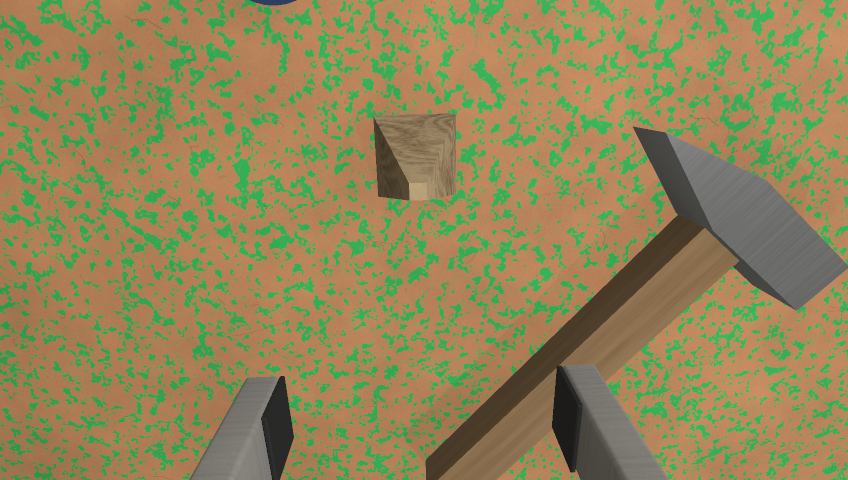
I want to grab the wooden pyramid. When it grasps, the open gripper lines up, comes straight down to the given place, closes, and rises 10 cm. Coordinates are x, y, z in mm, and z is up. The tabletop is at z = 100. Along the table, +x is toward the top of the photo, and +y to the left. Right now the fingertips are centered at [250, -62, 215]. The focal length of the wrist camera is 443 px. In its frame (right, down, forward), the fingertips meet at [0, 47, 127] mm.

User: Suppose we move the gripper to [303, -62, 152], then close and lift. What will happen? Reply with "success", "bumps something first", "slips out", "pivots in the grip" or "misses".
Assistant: success

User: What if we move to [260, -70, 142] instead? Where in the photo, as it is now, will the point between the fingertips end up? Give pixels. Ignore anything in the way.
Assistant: [437, 269]

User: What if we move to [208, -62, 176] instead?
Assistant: [420, 422]

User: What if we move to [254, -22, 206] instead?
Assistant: [288, 374]

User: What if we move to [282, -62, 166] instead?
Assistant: [419, 240]
